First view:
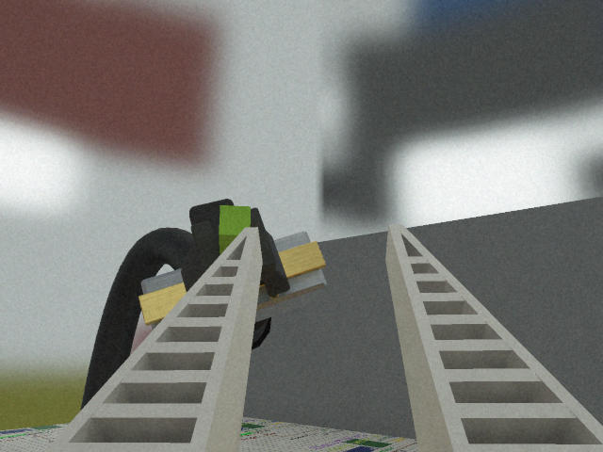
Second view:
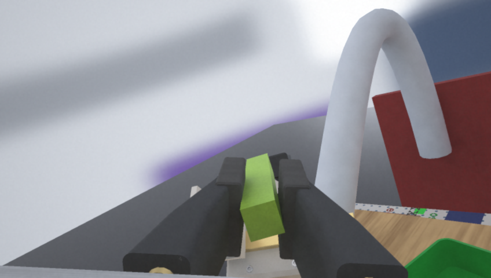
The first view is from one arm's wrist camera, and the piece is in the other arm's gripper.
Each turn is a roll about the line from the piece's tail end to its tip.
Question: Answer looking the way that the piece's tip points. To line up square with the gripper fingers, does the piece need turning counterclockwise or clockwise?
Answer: clockwise
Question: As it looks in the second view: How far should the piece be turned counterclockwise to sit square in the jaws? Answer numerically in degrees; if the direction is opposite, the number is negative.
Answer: -19.0
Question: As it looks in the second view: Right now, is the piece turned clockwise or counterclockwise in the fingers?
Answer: counterclockwise
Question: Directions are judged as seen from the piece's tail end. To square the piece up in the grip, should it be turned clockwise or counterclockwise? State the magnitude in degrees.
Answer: clockwise, 19.0 deg
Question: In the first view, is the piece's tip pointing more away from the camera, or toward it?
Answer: toward
